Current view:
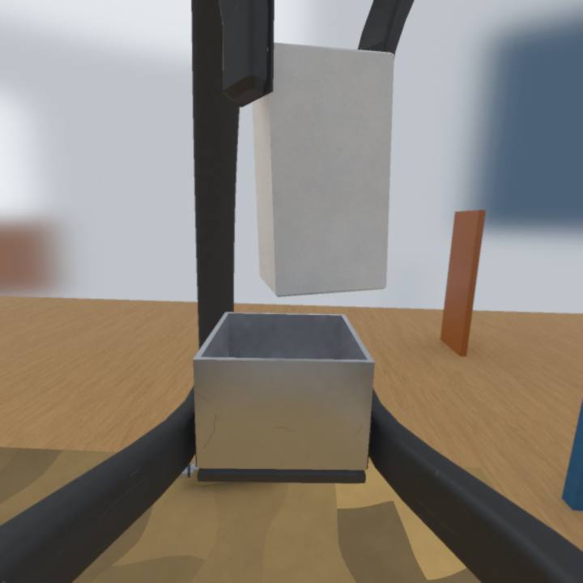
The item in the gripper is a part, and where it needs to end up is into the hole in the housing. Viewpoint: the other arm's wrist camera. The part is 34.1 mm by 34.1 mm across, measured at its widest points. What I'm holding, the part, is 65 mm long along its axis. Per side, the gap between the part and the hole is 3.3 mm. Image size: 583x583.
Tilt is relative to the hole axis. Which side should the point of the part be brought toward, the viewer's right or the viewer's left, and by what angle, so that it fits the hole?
The viewer's left, 3°
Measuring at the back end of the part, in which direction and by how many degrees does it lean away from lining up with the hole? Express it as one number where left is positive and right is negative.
+3°
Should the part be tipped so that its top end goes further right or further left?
right
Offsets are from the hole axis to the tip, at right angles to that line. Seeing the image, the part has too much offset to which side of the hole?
The right
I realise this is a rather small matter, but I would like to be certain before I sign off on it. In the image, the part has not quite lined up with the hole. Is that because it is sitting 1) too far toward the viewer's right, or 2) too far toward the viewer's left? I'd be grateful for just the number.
1
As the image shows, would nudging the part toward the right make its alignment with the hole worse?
Yes
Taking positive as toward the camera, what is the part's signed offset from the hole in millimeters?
-16 mm
